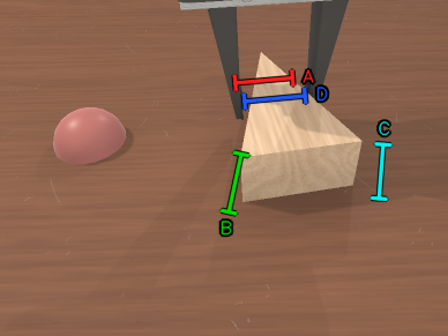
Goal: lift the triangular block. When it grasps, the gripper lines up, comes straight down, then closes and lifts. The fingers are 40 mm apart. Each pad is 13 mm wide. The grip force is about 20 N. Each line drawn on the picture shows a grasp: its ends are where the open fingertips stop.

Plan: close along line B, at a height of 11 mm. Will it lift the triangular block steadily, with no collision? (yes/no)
no
